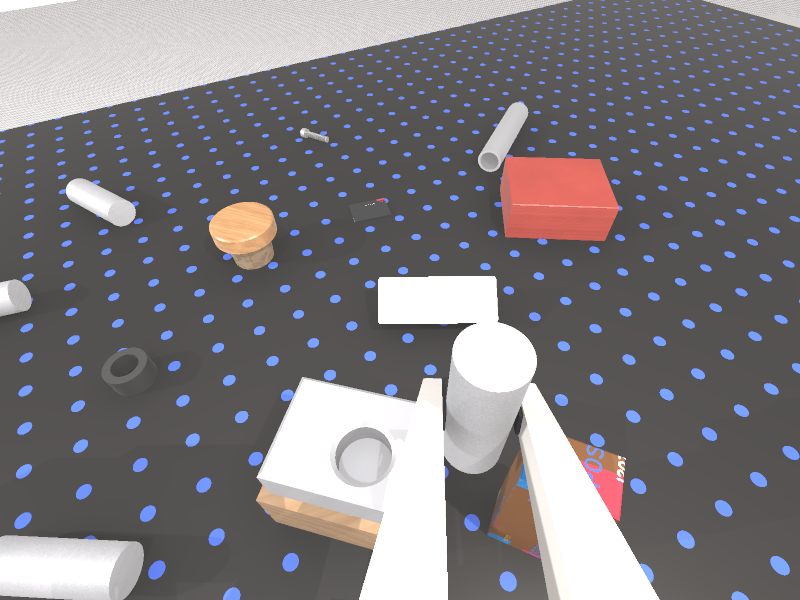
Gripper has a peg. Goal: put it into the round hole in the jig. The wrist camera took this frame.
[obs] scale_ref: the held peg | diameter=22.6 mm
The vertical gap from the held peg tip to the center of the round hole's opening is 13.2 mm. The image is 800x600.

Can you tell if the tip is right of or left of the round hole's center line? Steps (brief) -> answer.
Tip at (470, 443), round hole at (363, 452)
Gap along the axis ≈ 13.2 mm
Pushed straight in, it lands at (467, 456)
Its miss has a component of 104.2 px right
Scale that way ≈ 2.47 px/mm
Offset = 104.2 / 2.47 = 42.2 mm
Final answer: Right

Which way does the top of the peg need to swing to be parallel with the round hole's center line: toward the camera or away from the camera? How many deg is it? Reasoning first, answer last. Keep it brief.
Tip at (470, 443)
50 mm back along its center line: (488, 375)
If it were straight, that would be at (488, 375)
The difference has a component of 0.0 px away from the camera
At about 3.03 px/mm, that's 0.0 / 3.03 = 0.0 mm
Its top leans asin(0.0 / 50) = 0° that way
Final answer: 0°

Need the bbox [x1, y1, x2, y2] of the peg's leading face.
[441, 415, 501, 473]

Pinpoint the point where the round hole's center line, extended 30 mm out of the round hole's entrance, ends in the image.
(355, 420)

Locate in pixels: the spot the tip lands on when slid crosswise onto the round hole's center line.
(360, 439)

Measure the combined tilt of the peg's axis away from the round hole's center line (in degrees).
0°
